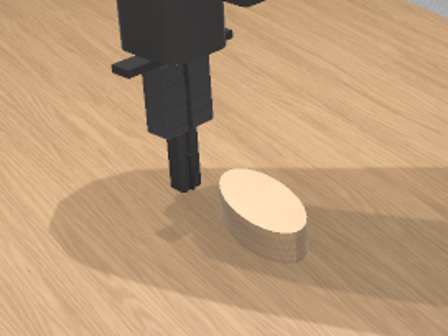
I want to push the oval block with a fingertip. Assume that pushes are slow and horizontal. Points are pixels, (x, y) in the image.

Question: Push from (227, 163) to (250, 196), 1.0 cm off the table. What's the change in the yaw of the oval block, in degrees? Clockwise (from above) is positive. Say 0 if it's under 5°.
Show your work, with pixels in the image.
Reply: In the image, it goes mostly down.
The center of mass is at (262, 214).
The push's line passes through the center of mass.
Pushing down, through the center of mass, slides it with almost no turn.
Answer: 0
